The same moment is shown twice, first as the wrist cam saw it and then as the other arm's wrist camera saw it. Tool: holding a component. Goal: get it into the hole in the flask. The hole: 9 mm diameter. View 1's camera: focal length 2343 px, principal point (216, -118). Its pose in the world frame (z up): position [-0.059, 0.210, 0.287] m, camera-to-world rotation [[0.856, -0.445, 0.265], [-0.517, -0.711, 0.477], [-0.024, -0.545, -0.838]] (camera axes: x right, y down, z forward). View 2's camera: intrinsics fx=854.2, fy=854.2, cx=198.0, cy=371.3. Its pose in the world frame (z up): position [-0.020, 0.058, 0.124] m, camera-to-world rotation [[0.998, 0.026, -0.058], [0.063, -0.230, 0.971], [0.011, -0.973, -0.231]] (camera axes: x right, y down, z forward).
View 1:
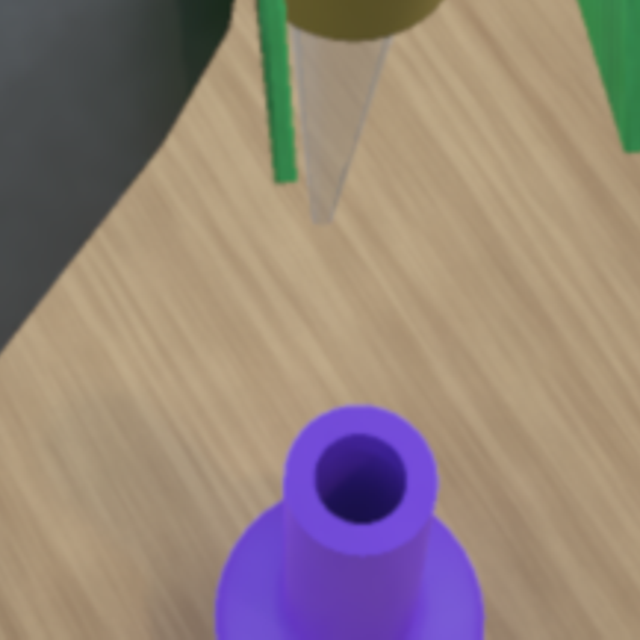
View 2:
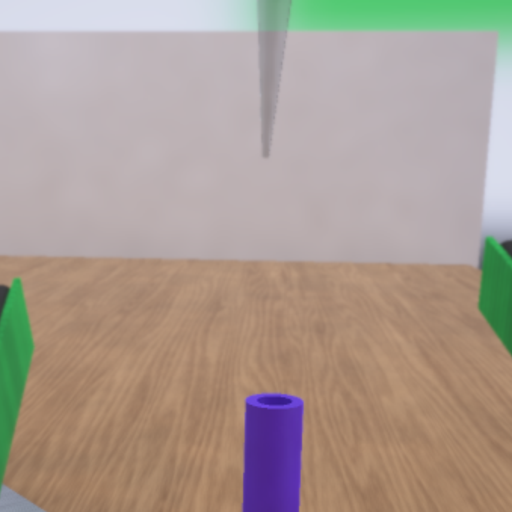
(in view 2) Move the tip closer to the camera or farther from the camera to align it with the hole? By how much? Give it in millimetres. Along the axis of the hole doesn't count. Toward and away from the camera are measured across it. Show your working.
View 2: tip at (265, 157), hole at (274, 400)
View 1: tip at (322, 216), hole at (360, 478)
Let g be the gap along the axis, d the offset away from view 2's camera, and s the offset to the right in view 2
s ≈ -4.1 mm
In view 2 it looks 58.5 mm out along the axis: 0.97 g + 0.26 d = 58.5
In view 1 it looks 18.7 mm out along the axis: 0.32 g + 0.76 d + 0.56 s = 18.7
Solving: g = 59.6 mm, d = 2.5 mm
So: 2.5 mm closer
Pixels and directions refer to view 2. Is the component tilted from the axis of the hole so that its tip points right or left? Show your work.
Tip at (265, 157)
30 mm back along its center line: (272, 24)
If it were straight, that would be at (269, 25)
The difference has a component of 3.6 px right
At about 4.31 px/mm, that's 3.6 / 4.31 = 0.8 mm
Its top leans asin(0.8 / 30) = 2° that way, so its tip points left
So: Left
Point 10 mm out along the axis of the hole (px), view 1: (363, 443)
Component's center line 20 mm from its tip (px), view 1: (335, 89)
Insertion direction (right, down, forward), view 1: [0.02, 0.54, 0.84]
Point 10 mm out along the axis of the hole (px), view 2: (275, 362)
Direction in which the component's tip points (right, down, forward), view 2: [-0.04, 0.97, 0.25]
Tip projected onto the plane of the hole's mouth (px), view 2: (258, 398)
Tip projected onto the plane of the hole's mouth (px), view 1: (313, 481)
